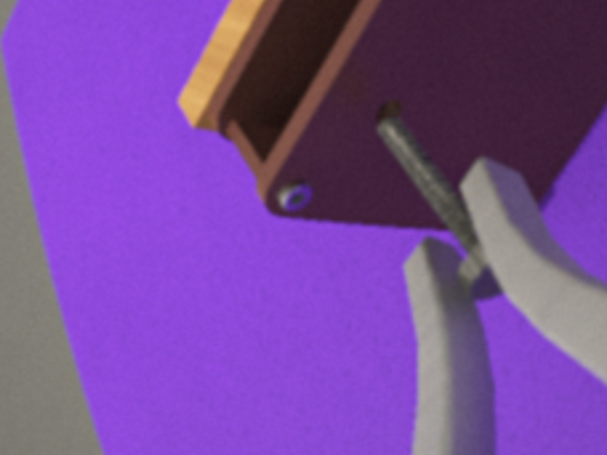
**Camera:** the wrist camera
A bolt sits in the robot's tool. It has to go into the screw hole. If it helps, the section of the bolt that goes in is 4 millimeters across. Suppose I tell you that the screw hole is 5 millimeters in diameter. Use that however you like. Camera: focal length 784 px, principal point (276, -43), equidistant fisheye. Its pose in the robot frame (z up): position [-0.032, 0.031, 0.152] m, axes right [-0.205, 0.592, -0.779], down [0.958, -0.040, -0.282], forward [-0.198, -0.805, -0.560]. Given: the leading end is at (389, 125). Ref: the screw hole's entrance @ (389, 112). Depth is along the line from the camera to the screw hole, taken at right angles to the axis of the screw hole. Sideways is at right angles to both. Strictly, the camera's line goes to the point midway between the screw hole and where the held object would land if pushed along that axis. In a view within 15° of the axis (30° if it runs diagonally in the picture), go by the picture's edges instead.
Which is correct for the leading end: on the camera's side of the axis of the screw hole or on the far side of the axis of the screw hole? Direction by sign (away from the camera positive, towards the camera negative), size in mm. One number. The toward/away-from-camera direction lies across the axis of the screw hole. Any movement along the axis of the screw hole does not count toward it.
-3.1
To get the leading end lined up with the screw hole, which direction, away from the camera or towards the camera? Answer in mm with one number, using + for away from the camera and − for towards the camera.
3.1
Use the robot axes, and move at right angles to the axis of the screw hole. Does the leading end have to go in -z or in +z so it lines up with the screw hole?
-z
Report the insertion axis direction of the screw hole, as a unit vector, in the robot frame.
[-0.48, -0.88, 0.00]
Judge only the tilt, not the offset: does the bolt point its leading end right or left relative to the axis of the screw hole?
right
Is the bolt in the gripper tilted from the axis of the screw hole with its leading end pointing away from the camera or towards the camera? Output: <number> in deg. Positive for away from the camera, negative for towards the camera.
3.5
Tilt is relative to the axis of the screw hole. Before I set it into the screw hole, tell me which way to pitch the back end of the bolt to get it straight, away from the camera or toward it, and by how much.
Away from the camera by 3.5°
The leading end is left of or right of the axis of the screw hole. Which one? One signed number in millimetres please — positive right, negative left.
-1.4
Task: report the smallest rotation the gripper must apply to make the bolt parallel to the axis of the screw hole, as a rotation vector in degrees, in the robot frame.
[-4, 2, 2]
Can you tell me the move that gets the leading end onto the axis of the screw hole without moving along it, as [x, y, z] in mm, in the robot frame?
[0.0, 0.0, -3.4]
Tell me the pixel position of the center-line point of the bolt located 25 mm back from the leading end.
(470, 234)
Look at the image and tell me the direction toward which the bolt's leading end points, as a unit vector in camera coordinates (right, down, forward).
[-0.34, -0.44, 0.84]
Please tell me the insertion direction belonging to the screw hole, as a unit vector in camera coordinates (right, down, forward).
[-0.42, -0.43, 0.80]
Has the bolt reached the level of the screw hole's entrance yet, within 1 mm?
no
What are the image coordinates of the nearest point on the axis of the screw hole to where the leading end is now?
(404, 128)
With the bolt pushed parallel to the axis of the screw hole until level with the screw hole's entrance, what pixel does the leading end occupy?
(374, 109)
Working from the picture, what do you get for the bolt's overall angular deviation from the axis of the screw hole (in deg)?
5.2°
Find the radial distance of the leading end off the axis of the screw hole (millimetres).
3.4 mm
